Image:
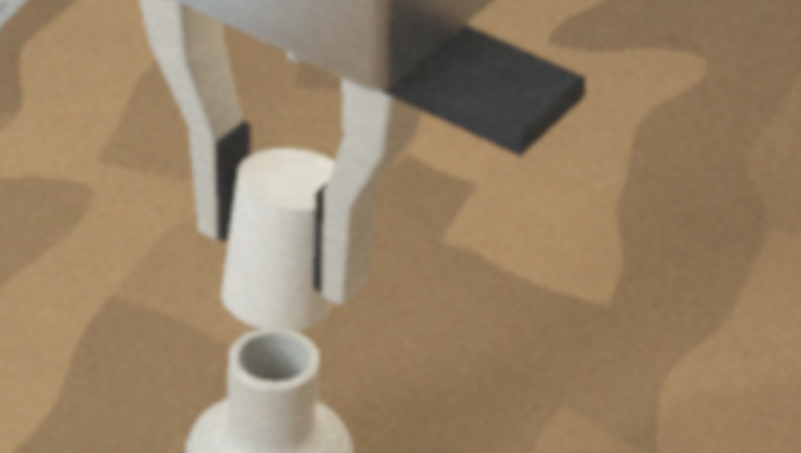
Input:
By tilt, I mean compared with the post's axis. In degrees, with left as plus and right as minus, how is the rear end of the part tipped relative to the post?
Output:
-5°
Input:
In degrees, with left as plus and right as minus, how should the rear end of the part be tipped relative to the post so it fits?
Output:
+5°
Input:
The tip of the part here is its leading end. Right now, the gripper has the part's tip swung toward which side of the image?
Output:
Left
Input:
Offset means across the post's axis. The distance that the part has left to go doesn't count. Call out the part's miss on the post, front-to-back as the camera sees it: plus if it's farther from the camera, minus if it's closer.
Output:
+4.8 mm
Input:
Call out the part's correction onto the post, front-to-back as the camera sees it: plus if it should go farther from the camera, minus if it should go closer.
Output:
-4.8 mm
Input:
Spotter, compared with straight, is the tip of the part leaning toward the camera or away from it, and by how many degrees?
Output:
Toward the camera, 6°
